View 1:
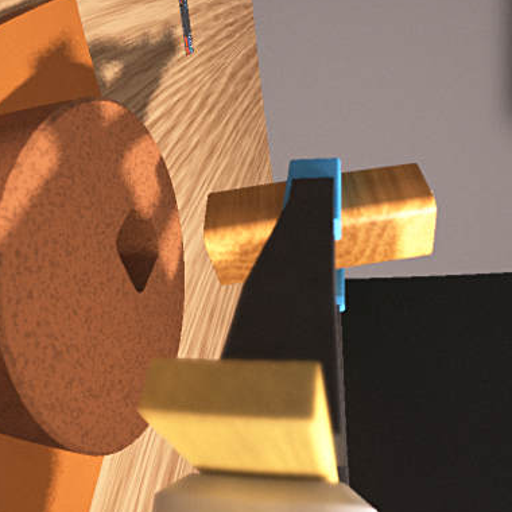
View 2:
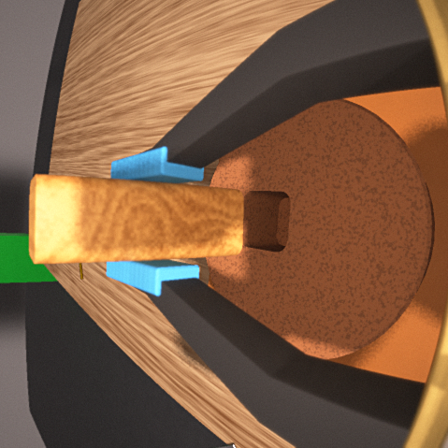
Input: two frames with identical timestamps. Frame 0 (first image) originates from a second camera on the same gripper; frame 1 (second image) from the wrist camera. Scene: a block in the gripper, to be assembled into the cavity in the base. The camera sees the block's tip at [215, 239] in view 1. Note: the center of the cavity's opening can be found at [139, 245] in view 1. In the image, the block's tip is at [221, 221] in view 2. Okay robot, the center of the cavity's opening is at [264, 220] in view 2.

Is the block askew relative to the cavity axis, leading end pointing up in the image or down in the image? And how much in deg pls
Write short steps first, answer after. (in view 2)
Leading end at [221, 221]
50 mm back along its center line: [81, 219]
If it were straight, that would be at [90, 214]
The difference has a component of 5.5 px down in the image
At about 3.71 px/mm, that's 5.5 / 3.71 = 1.5 mm
Its tail end leans asin(1.5 / 50) = 2° that way, so its leading end points up in the image
=> 2 degrees up

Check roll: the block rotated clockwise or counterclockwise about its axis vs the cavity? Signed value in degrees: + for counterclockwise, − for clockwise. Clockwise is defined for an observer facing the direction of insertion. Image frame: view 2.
3

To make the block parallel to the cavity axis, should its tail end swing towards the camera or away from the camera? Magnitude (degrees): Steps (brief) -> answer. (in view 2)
If it were straight, the block would be seen about 42° from end-on
It's seen about 50° from end-on
Its tail end leans 50 - 42 = 8° away from the camera, so its leading end points towards the camera
=> 8 degrees towards

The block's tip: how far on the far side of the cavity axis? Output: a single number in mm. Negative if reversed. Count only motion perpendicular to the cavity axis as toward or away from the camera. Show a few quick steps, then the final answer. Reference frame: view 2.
View 2: leading end at [221, 221], cavity at [264, 220]
View 1: leading end at [215, 239], cavity at [139, 245]
Let g be the gap along the axis, d the offset away from view 2's camera, and s the offset downward in view 2
s ≈ 1.6 mm
In view 2 it looks 15.0 mm out along the axis: 0.56 g + 0.83 d - 0.01 s = 15.0
In view 1 it looks 23.0 mm out along the axis: 0.89 g + 0.34 d - 0.32 s = 23.0
Solving: g = 26.3 mm, d = 0.4 mm
=> 0.4

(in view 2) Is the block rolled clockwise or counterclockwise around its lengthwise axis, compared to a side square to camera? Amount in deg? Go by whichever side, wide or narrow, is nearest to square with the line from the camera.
1 degree clockwise
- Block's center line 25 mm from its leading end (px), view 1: [296, 226]
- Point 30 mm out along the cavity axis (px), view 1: [227, 243]
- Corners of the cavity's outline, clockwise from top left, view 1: [140, 192], [161, 248], [140, 299], [112, 241]
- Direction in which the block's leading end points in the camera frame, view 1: [-0.99, 0.15, -0.04]
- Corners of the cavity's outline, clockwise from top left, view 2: [243, 190], [291, 191], [285, 253], [238, 245]
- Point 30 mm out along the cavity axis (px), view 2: [216, 216]
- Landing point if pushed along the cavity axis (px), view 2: [263, 224]
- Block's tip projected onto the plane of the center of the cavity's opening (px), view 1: [138, 241]
